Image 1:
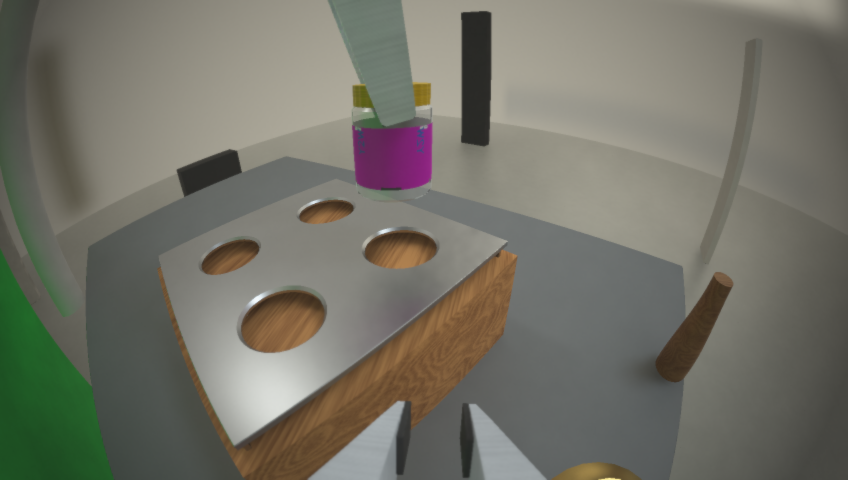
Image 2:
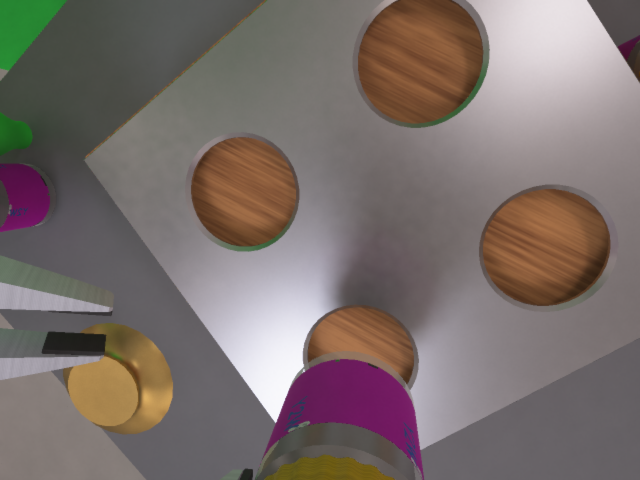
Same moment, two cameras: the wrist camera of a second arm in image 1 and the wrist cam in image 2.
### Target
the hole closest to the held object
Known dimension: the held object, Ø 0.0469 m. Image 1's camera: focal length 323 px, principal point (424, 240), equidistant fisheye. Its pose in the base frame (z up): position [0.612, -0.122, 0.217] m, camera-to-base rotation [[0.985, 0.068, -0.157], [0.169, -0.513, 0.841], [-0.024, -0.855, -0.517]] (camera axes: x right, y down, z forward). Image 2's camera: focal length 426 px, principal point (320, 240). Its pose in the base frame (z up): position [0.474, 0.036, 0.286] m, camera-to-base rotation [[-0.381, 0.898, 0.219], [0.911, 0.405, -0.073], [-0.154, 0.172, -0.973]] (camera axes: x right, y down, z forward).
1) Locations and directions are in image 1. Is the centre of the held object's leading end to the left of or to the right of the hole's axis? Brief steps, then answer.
Leading end at (393, 189), hole at (400, 245)
Gap along the axis ≈ 42.5 mm
Pushed straight in, it lands at (398, 246)
Its miss has a component of 2.4 px to the left
Scale that way ≈ 1.45 px/mm
Offset = 2.4 / 1.45 = 1.7 mm
Answer: left
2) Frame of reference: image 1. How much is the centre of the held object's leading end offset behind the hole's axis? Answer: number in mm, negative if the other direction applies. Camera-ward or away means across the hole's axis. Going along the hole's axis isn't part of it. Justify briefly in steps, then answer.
Image 1: leading end at (393, 189), hole at (400, 245)
Image 2: leading end at (349, 407), hole at (359, 360)
Let g be the gap along the axis, d the offset away from image 1's camera, and s the offset to the right in image 1
s ≈ -1.7 mm
In image 1 it looks 35.5 mm out along the axis: 0.85 g + 0.53 d = 35.5
In image 2 it looks -1.1 mm across the axis (right is positive): 1.0 d - 0.01 s = -1.1
Solving: g = 42.5 mm, d = -1.1 mm
Answer: -1.1
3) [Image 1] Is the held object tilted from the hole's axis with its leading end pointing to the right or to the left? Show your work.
Leading end at (393, 189)
30 mm back along its center line: (392, 142)
If it were straight, that would be at (390, 142)
The difference has a component of 1.7 px to the right
At about 1.69 px/mm, that's 1.7 / 1.69 = 1.0 mm
Its rear end leans asin(1.0 / 30) = 2° that way, so its leading end points to the left
Answer: left
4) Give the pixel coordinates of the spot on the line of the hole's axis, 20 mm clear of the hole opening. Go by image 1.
(398, 219)
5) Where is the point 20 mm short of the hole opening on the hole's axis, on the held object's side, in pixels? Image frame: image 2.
(356, 381)
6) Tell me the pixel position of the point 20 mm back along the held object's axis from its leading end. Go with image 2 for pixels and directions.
(345, 443)
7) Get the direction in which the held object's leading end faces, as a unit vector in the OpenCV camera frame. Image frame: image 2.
[0.14, -0.21, 0.97]
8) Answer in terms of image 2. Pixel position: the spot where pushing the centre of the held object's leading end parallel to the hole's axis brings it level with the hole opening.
(357, 356)
